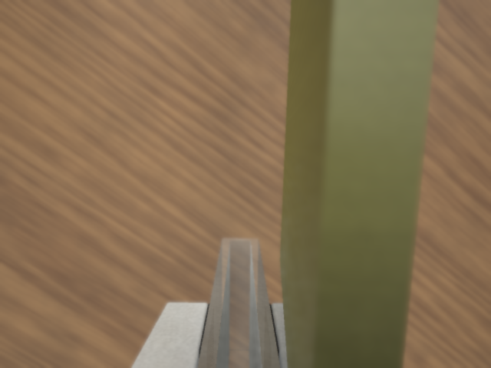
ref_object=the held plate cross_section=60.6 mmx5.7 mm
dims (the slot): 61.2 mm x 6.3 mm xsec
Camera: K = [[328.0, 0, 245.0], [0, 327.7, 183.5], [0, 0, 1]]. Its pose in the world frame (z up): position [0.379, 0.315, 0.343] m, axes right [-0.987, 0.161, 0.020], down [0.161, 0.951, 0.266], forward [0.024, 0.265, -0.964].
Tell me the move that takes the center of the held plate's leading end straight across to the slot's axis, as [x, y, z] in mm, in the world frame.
[10.3, 0.4, -16.9]
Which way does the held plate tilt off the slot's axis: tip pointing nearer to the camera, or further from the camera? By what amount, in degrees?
0.6 deg nearer
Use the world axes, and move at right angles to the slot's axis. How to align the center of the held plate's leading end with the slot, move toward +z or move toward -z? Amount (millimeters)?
16.9 mm -z
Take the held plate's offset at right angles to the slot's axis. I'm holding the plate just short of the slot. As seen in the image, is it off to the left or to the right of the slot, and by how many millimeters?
To the right, 11.7 mm
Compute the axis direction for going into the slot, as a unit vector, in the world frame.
[0.17, 0.98, 0.13]
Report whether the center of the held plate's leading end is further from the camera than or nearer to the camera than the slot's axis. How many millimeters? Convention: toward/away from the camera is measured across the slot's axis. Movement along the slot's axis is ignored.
15.9 mm nearer
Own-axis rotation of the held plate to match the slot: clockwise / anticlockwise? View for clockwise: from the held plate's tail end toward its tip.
anticlockwise
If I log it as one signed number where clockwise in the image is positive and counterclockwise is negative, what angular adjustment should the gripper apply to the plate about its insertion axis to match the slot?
-5.2°
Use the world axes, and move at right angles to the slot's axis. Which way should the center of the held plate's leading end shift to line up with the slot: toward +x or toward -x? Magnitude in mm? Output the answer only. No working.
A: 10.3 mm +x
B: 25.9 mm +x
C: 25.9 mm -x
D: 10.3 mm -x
A
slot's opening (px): (239, 285)
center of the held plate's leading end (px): (302, 328)
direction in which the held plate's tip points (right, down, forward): [-0.03, 0.99, 0.13]
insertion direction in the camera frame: [-0.01, 0.99, 0.14]
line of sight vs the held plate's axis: 59.5 deg
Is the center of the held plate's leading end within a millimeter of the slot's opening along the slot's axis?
yes
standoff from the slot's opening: 0.5 mm
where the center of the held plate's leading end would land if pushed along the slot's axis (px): (302, 331)
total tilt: 1.1 deg
